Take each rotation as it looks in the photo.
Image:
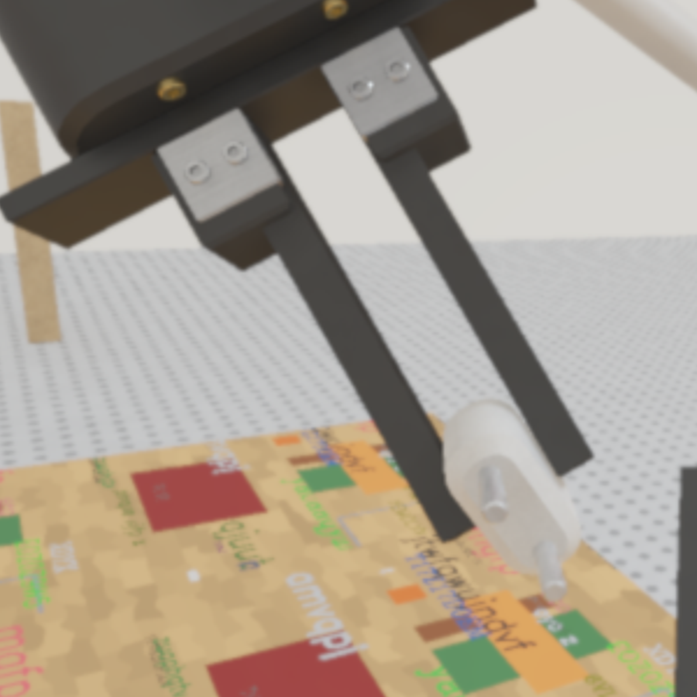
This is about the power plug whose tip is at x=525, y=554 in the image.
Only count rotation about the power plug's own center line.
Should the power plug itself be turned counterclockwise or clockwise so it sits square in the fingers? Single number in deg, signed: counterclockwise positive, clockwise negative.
-3.6
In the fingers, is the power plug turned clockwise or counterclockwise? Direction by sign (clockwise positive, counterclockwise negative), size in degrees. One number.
-3.6
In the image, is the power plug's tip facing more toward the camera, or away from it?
toward
